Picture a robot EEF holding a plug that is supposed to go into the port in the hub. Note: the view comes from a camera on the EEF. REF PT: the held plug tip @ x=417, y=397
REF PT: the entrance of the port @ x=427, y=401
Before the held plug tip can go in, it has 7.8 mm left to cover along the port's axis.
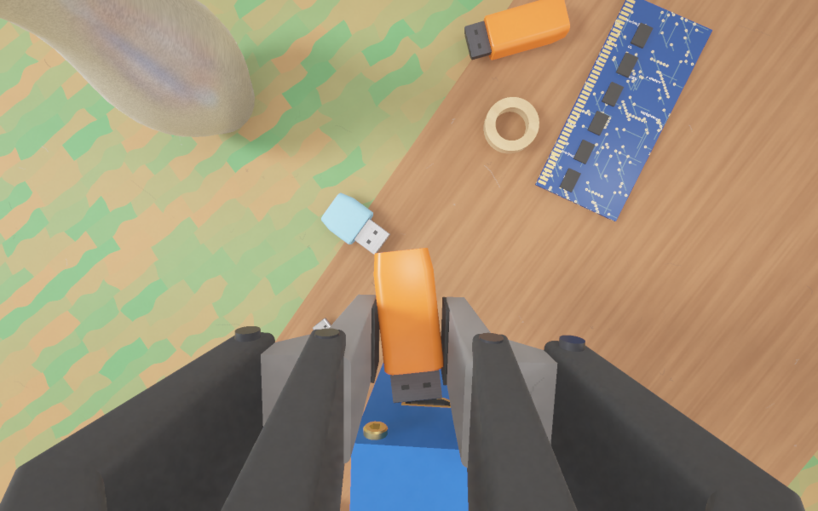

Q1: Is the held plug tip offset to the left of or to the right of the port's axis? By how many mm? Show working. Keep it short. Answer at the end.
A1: Tip at x=417, y=397, port at x=427, y=401
Gap along the axis ≈ 7.8 mm
Pushed straight in, it lands at x=416, y=424
Its miss has a component of 10.0 px to the left
Scale that way ≈ 3.22 px/mm
Offset = 10.0 / 3.22 = 3.1 mm
Final answer: left, 3.1 mm
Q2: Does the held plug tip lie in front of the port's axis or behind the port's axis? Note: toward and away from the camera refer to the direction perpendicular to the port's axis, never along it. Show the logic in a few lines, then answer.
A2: Tip at x=417, y=397, port at x=427, y=401
Gap along the axis ≈ 7.8 mm
Pushed straight in, it lands at x=416, y=424
Its miss has a component of 23.1 px toward the viewer
Scale that way ≈ 1.46 px/mm
Offset = 23.1 / 1.46 = 15.8 mm
Final answer: in front
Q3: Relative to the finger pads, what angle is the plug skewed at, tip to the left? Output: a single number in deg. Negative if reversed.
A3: -8
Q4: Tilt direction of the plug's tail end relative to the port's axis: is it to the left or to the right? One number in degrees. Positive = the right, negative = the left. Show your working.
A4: Tip at x=417, y=397
30 mm back along its center line: x=406, y=295
If it were straight, that would be at x=420, y=294
The difference has a component of 14.6 px to the left
At about 3.48 px/mm, that's 14.6 / 3.48 = 4.2 mm
Its tail end leans asin(4.2 / 30) = 8° that way, so its tip points to the right
Final answer: -8
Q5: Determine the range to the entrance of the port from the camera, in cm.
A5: 13.4 cm
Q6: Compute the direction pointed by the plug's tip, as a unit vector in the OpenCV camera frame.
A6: [0.11, 0.99, 0.02]
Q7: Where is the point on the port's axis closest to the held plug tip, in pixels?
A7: x=428, y=378
